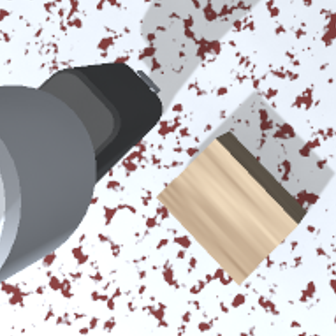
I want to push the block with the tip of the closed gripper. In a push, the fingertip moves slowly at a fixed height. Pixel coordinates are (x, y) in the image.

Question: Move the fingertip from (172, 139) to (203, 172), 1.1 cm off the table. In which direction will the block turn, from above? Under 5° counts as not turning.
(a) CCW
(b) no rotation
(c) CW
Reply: b
